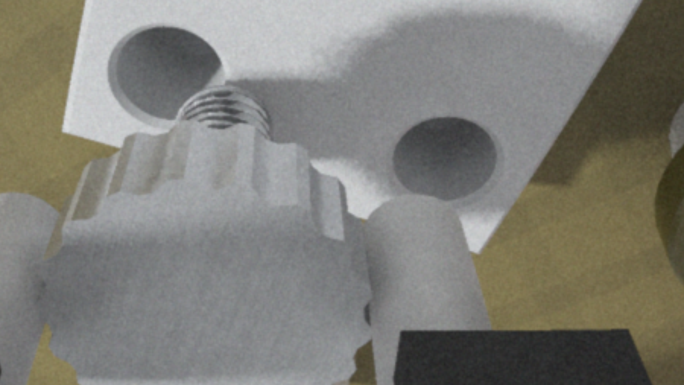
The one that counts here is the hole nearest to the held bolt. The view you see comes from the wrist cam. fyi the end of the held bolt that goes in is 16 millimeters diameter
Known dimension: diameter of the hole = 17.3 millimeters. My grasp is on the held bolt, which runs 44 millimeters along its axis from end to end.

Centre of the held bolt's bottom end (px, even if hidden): (225, 128)
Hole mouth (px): (168, 78)
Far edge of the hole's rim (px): (157, 122)
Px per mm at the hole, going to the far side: 5.4
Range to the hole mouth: 12.6 cm
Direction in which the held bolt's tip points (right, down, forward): [0.01, -0.62, 0.78]
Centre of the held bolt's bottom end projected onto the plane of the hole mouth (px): (226, 121)
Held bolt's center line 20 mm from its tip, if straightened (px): (206, 211)
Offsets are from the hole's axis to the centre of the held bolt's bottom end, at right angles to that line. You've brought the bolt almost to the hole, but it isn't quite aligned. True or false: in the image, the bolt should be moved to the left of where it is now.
True
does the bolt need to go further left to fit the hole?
yes
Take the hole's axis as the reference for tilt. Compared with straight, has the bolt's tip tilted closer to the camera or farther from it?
Farther from the camera.
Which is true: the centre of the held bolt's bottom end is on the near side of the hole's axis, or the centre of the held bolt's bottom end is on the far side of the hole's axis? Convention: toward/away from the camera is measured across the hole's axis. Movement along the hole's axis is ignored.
Far side
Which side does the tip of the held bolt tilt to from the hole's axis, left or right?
Left
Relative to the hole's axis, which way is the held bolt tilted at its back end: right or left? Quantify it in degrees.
2° right
